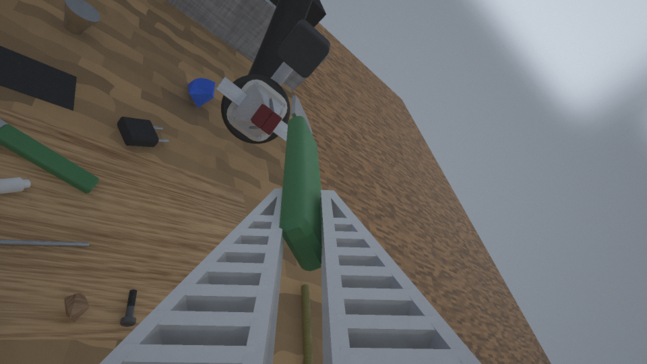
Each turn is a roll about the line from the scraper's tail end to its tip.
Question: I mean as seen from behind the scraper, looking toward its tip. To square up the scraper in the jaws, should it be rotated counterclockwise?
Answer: no
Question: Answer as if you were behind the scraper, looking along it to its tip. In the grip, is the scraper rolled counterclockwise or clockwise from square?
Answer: counterclockwise
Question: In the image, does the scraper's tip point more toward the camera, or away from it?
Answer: away
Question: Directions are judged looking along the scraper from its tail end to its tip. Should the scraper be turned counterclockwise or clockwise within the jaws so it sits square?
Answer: clockwise
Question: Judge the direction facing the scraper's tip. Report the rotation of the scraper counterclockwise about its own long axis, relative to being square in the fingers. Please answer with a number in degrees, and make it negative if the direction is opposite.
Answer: -25.6
